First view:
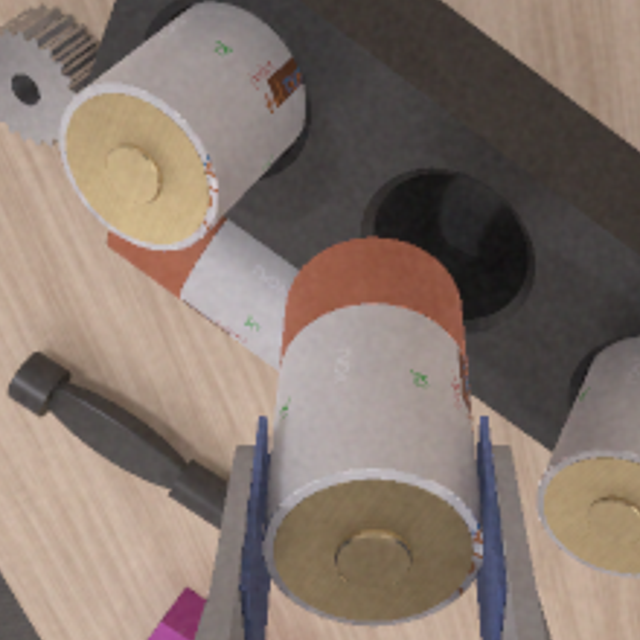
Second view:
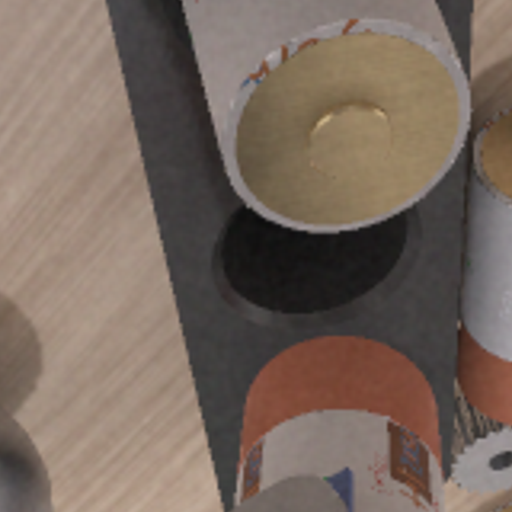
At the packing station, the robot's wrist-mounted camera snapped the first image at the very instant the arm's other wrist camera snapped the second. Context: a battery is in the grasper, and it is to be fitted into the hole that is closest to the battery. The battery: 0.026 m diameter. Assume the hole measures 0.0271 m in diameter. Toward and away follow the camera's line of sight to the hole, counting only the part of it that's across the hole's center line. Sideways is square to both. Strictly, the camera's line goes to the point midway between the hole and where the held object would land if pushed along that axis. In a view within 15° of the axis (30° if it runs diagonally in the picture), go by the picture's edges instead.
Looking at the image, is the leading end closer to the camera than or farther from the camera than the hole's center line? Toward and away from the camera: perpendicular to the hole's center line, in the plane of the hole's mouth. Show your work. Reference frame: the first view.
The first view: leading end at (373, 314), hole at (445, 254)
The second view: leading end at (340, 419), hole at (318, 254)
Let g be the gap along the axis, d the offset away from the first view's camera, and s the offset to the right in the first view
s ≈ -4.1 mm
In the first view it looks 13.0 mm out along the axis: 0.59 g + 0.81 d + 0.01 s = 13.0
In the second view it looks -3.3 mm across the axis (right is positive): 0.99 d + 0.12 s = -3.3
Solving: g = 26.0 mm, d = -2.8 mm
Final answer: closer
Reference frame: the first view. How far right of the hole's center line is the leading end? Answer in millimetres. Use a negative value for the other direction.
-4.1
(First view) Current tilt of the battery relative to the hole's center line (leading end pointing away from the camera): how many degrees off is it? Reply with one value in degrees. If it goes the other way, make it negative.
12
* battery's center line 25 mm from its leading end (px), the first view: (373, 420)
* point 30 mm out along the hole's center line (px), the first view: (378, 357)
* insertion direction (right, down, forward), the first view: [0.37, -0.65, 0.66]
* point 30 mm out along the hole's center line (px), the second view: (366, 418)
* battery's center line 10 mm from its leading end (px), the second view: (340, 462)
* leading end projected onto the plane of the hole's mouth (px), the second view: (301, 279)
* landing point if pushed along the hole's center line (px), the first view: (433, 228)
